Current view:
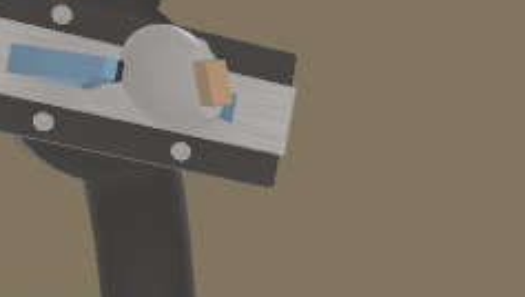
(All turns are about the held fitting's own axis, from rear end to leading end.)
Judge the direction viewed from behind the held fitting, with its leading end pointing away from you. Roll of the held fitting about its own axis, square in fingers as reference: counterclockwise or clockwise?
Clockwise
